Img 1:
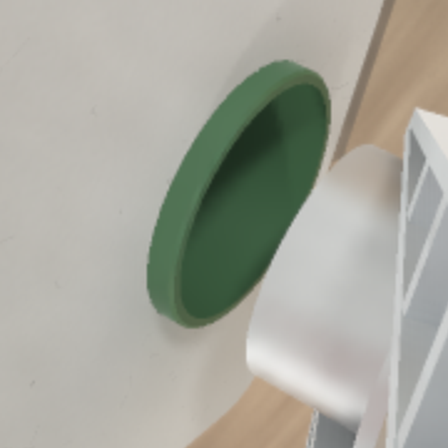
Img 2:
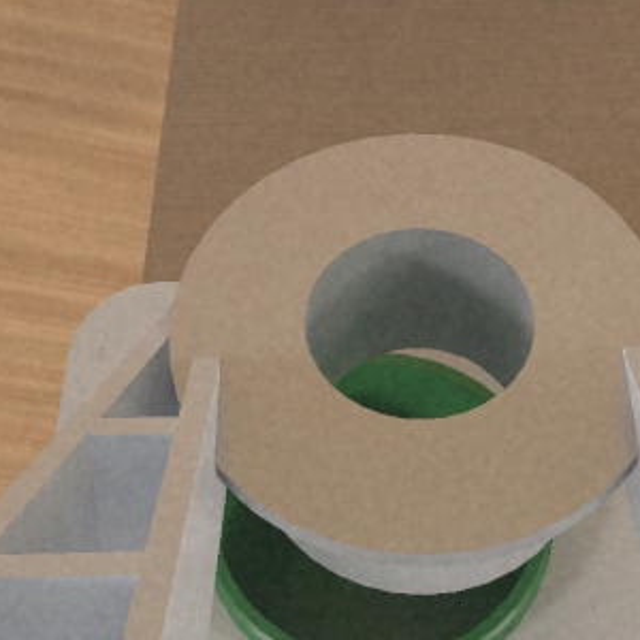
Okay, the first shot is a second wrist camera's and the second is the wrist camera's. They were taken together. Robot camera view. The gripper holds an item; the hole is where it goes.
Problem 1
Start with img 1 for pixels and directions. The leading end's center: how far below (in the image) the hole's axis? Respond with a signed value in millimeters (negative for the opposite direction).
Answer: 2.7
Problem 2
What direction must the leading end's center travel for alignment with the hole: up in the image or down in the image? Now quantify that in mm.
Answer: Up, 2.7 mm
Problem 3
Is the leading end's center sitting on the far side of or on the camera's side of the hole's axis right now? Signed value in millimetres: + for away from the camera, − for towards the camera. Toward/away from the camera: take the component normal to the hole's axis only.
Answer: 3.3
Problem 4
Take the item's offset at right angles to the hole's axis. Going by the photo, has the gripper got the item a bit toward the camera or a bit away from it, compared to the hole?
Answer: A bit away from the camera, 3.3 mm.
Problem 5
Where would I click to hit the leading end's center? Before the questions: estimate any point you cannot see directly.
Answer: x=318, y=259
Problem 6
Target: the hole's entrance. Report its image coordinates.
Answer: x=259, y=202
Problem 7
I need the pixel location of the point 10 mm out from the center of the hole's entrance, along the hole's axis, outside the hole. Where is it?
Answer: x=333, y=240
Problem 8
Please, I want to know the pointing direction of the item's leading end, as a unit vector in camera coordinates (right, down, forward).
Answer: [-0.86, -0.41, 0.32]
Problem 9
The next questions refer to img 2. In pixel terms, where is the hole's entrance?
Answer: x=376, y=499
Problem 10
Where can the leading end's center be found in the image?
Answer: x=418, y=435
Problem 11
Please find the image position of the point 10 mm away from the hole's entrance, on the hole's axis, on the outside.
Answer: x=373, y=443
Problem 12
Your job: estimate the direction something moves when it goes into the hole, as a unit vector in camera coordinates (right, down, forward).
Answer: [0.03, 0.68, 0.73]
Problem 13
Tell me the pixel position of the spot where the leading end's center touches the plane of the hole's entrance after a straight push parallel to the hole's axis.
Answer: x=418, y=482
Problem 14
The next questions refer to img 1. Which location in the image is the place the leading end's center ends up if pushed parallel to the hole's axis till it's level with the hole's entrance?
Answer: x=256, y=227
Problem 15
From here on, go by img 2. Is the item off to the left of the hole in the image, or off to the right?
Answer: It's off to the right.
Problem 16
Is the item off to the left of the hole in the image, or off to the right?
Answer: It's off to the right.
